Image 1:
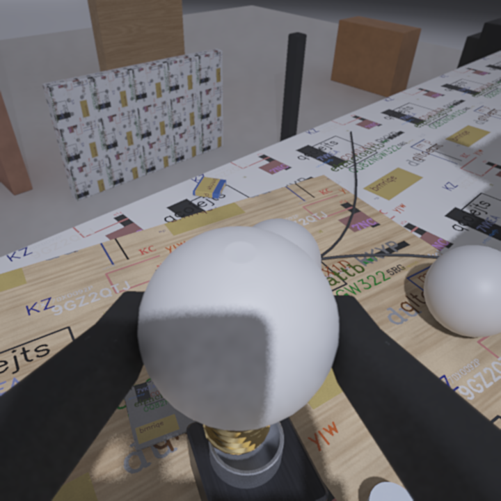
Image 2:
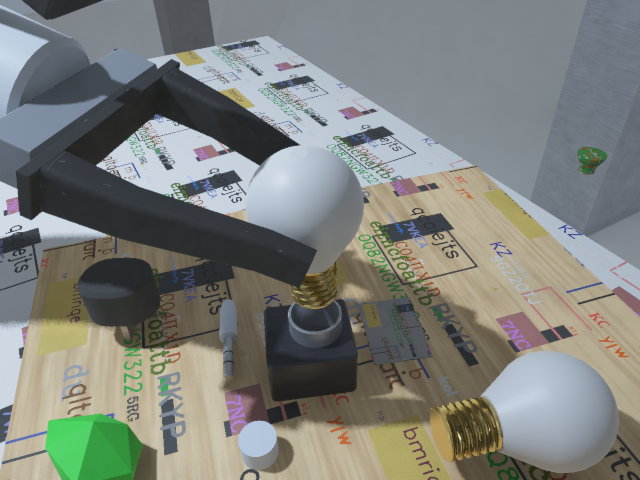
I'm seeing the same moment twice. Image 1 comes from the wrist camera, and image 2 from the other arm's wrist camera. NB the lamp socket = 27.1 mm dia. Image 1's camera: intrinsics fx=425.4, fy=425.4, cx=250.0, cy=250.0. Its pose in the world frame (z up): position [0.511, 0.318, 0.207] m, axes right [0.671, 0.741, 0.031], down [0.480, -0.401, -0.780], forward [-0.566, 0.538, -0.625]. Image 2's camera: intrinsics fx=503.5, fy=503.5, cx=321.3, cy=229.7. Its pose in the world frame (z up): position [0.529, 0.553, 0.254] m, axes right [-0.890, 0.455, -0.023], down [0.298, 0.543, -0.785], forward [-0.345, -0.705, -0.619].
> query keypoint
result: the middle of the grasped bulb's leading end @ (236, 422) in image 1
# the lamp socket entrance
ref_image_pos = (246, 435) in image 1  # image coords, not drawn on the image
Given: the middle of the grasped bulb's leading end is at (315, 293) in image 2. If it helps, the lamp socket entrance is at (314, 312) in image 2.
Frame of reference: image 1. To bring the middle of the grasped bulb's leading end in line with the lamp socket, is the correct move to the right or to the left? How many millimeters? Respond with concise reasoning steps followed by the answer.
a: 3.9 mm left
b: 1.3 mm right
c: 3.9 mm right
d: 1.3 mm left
Bottom at (236, 422), lamp socket at (246, 435)
Gap along the axis ≈ 11.4 mm
Pushed straight in, it lands at (236, 437)
Its miss has a component of 9.7 px to the left
Scale that way ≈ 2.51 px/mm
Offset = 9.7 / 2.51 = 3.9 mm
Final answer: c
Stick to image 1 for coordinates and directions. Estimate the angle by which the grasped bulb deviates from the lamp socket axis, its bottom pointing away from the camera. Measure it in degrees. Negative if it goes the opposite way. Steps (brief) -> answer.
Bottom at (236, 422)
50 mm back along its center line: (238, 343)
If it were straight, that would be at (238, 336)
The difference has a component of 6.9 px nearer to the camera
At about 2.59 px/mm, that's 6.9 / 2.59 = 2.7 mm
Its rear end leans asin(2.7 / 50) = 3° that way, so its bottom points further from the camera
Final answer: 3
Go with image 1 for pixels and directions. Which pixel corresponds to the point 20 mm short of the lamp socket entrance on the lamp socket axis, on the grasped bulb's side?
(247, 408)
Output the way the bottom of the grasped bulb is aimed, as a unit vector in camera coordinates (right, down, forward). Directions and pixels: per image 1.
[-0.03, 0.75, 0.67]
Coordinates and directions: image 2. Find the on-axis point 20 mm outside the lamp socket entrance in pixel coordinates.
(313, 287)
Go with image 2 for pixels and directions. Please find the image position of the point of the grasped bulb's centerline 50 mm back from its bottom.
(306, 220)
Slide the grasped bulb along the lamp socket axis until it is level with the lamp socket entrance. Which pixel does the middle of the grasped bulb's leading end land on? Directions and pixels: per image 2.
(315, 307)
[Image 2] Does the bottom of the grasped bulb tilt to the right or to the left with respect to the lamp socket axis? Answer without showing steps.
right
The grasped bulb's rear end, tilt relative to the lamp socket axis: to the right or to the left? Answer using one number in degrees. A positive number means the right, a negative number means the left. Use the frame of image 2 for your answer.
-3
